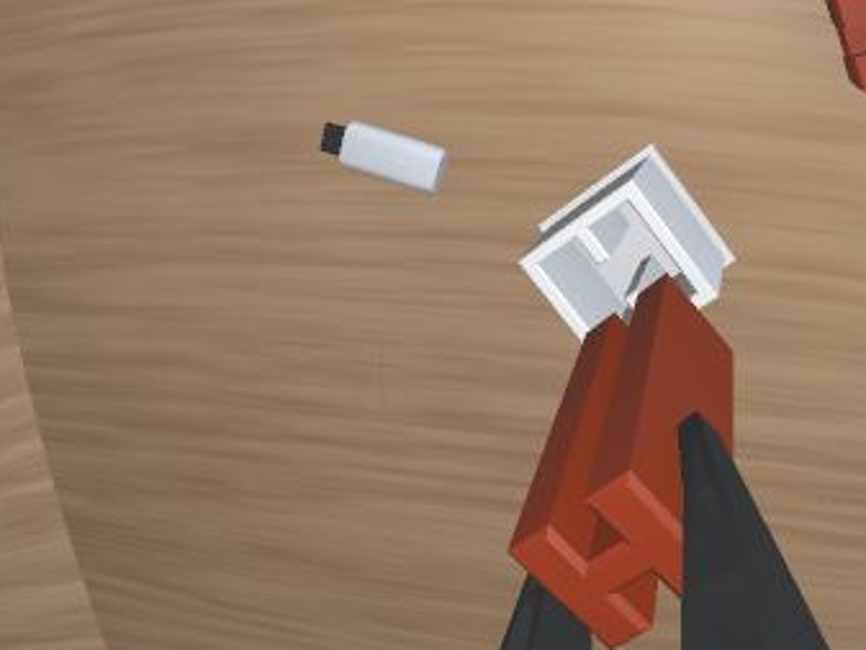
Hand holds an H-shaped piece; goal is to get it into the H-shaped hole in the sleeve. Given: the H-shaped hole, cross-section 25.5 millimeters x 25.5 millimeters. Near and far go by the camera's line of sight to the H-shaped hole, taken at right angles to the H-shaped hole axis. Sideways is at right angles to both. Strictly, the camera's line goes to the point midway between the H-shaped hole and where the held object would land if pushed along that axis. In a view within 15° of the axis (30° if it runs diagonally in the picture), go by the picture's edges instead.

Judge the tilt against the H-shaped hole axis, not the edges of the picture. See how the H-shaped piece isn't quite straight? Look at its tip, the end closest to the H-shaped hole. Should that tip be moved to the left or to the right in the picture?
Right
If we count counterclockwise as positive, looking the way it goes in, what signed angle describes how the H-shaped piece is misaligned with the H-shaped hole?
2.9°
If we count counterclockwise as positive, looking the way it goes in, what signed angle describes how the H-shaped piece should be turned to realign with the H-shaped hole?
-2.9°
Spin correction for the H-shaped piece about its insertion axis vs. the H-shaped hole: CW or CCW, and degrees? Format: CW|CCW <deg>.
CW 2.9
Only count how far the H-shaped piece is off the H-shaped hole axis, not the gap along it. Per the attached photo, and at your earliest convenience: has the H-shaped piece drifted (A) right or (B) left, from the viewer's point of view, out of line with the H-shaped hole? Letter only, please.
A
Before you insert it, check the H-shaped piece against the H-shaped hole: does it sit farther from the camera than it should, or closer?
Farther
